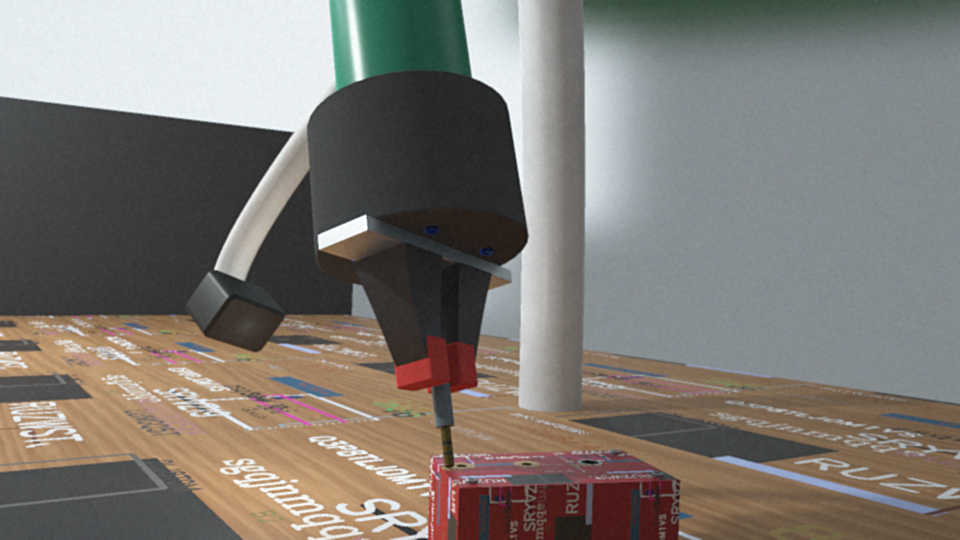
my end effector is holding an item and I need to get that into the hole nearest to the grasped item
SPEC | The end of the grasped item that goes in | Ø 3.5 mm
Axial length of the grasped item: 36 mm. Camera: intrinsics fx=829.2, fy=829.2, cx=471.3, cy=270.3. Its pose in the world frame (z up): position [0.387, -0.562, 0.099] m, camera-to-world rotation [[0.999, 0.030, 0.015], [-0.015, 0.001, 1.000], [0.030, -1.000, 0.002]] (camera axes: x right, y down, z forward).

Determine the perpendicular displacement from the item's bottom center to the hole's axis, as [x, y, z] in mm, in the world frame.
[4.1, 5.1, 0.0]

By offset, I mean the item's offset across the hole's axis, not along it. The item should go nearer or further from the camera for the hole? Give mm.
Further, 5.2 mm.

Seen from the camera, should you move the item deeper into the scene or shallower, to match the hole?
Deeper

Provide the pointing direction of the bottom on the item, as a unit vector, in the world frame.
[0.15, -0.32, -0.93]

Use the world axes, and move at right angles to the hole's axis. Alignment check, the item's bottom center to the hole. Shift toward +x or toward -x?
+x

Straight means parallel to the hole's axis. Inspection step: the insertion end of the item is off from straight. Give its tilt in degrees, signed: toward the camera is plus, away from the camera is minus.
19°

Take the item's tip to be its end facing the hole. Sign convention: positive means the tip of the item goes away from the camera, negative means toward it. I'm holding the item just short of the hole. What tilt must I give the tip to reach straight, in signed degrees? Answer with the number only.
19

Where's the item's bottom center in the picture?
(449, 467)

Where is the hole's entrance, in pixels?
(461, 465)

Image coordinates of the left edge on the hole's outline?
(456, 465)

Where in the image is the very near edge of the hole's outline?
(461, 467)

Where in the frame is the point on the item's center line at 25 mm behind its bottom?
(441, 395)

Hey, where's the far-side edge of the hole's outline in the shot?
(461, 464)

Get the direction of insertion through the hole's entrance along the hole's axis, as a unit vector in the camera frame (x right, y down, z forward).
[-0.03, 1.00, 0.00]

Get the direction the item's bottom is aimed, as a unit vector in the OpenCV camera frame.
[0.12, 0.94, -0.32]

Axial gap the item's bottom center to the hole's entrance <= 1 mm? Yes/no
Yes

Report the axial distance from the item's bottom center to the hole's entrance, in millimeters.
0.6 mm

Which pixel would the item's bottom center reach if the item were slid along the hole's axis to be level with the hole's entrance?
(449, 469)

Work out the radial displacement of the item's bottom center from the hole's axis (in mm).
6.6 mm
